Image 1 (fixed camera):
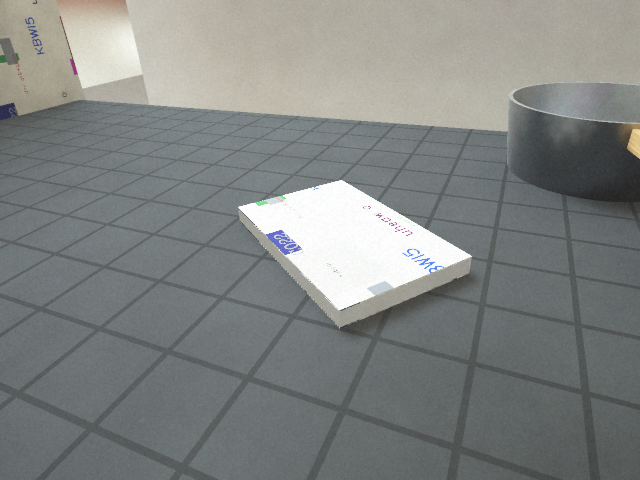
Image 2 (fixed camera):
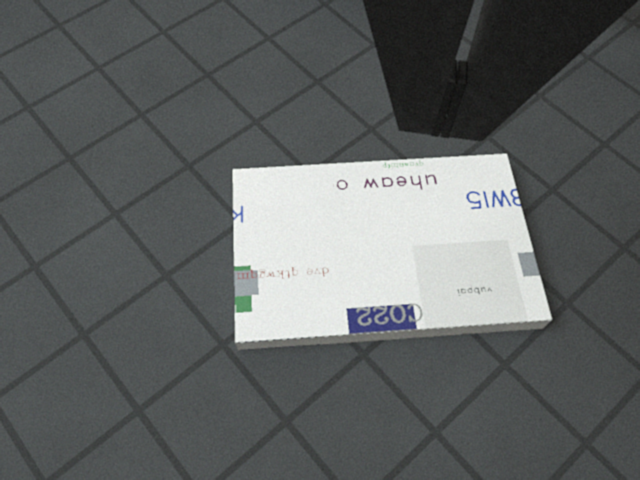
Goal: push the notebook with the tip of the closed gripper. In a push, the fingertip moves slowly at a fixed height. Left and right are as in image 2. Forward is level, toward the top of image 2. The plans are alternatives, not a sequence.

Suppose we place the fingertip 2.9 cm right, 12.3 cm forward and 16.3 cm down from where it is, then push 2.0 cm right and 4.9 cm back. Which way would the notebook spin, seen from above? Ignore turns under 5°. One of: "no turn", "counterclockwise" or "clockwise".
clockwise

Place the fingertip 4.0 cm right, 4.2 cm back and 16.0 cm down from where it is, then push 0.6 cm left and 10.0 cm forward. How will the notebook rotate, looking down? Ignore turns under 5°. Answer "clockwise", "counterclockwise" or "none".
counterclockwise

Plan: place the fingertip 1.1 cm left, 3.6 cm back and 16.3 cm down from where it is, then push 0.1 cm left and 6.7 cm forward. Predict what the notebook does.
It slides, and turns clockwise by about 15° (seen from above).

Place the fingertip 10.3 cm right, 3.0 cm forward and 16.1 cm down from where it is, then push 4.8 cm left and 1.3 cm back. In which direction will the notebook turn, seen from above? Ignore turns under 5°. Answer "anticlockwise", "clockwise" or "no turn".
clockwise

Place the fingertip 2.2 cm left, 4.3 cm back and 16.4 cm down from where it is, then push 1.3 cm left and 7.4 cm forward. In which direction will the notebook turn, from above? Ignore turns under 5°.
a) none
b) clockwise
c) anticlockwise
b

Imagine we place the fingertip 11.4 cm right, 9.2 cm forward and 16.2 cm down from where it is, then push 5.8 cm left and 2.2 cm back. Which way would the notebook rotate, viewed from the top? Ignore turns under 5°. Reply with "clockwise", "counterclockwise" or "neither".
neither

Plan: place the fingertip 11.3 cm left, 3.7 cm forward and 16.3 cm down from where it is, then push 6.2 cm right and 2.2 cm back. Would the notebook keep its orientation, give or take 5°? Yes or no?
No

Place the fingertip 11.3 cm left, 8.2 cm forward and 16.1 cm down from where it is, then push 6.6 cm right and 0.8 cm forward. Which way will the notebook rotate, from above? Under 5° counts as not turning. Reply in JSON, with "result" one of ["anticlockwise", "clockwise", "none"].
{"result": "clockwise"}

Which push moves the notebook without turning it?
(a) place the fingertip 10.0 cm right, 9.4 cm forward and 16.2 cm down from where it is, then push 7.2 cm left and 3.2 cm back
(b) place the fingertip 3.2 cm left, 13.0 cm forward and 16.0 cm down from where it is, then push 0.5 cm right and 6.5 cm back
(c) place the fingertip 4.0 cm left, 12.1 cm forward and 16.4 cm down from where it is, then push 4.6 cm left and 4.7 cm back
(a)

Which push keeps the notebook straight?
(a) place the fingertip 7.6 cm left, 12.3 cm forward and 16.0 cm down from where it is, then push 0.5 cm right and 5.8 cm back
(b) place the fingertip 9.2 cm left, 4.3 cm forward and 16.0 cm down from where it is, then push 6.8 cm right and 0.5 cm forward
(b)
